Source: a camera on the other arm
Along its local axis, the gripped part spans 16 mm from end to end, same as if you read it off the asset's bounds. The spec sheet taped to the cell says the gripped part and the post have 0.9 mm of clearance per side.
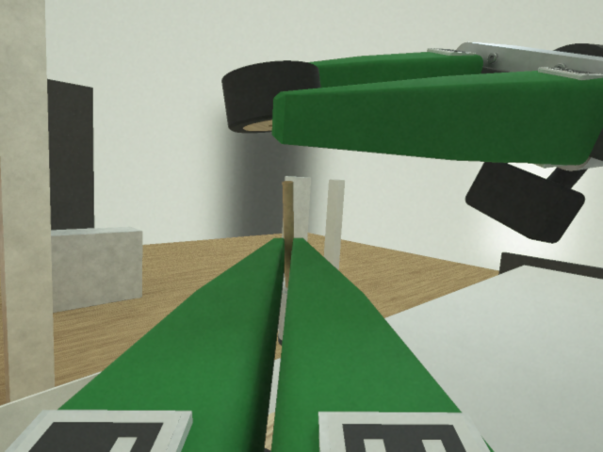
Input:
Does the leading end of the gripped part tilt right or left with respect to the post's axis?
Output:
Right
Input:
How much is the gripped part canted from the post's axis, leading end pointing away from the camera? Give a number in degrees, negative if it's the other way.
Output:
-13
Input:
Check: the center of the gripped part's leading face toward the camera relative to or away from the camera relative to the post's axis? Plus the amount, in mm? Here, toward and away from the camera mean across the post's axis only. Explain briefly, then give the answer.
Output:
Leading end at (276, 125), post at (287, 181)
Gap along the axis ≈ 21.1 mm
Pushed straight on, it lands at (278, 185)
Its miss has a component of 3.8 px toward the camera
Scale that way ≈ 0.62 px/mm
Offset = 3.8 / 0.62 = 6.1 mm
Answer: Toward, 6.1 mm
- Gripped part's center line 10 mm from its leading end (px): (272, 94)
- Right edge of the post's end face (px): (293, 181)
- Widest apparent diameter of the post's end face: 11 px
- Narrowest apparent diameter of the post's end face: 2 px
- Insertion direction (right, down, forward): [0.01, 0.94, 0.33]
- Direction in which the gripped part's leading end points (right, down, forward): [0.12, 0.99, 0.12]
